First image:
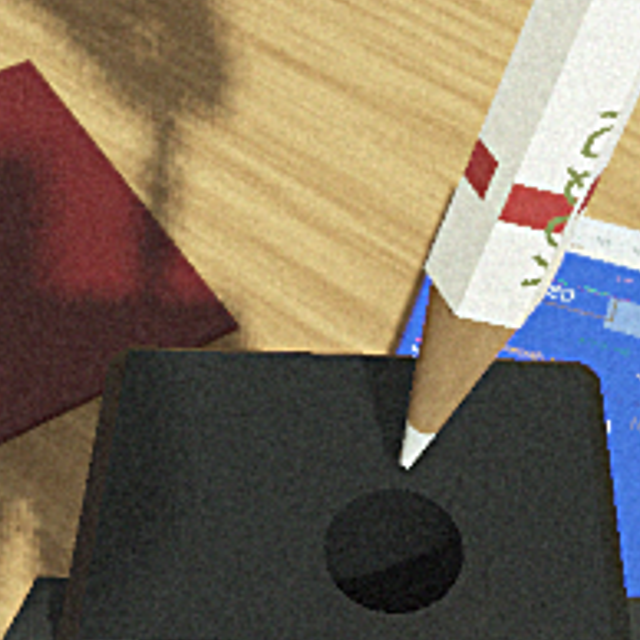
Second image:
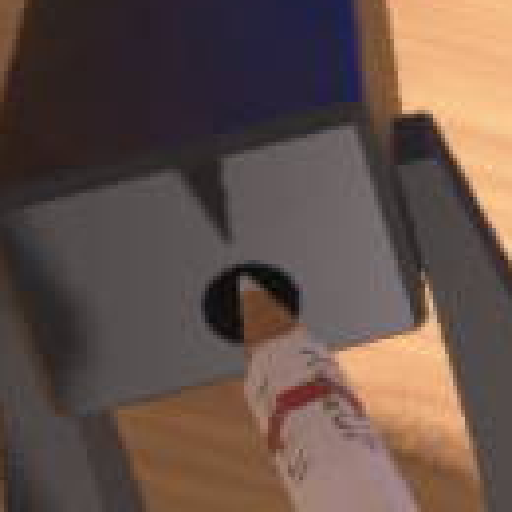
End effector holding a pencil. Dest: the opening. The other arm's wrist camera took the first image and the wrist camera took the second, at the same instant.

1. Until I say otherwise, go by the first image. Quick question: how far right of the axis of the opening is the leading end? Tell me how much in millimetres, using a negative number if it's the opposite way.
0.4
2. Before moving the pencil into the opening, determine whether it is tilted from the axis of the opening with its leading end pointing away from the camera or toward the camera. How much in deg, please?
toward, 5°
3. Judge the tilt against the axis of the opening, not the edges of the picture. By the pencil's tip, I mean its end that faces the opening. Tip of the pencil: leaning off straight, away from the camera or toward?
Toward
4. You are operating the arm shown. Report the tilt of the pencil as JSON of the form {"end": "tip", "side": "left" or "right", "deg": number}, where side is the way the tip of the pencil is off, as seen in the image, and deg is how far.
{"end": "tip", "side": "left", "deg": 14}
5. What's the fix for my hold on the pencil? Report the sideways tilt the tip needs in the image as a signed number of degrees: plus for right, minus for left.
14°
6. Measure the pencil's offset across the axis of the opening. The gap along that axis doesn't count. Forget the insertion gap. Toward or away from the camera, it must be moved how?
Toward the camera
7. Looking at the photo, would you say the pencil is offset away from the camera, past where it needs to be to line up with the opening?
Yes
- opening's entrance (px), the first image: x=393, y=549
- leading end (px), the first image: x=405, y=462
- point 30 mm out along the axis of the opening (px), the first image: x=413, y=225
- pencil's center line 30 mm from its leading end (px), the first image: x=555, y=122
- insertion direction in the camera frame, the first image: [-0.03, 0.81, 0.59]
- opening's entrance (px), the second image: x=251, y=304
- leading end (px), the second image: x=244, y=278
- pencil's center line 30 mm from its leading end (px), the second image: x=329, y=454
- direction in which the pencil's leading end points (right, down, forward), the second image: [-0.37, -0.27, 0.89]
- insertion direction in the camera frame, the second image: [-0.15, -0.40, 0.90]
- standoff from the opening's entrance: 2.8 mm
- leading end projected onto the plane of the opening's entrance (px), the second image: x=244, y=261
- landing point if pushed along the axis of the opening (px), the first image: x=403, y=487
